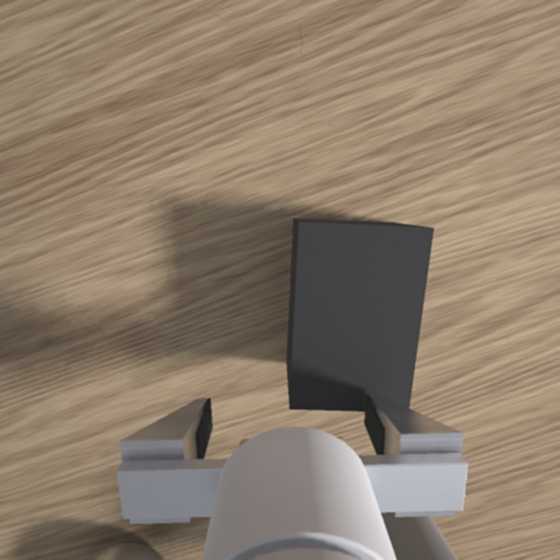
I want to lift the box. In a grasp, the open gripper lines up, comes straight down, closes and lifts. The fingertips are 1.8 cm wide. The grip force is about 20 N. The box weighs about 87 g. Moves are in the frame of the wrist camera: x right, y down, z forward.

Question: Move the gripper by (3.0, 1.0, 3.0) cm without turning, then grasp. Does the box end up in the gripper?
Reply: No
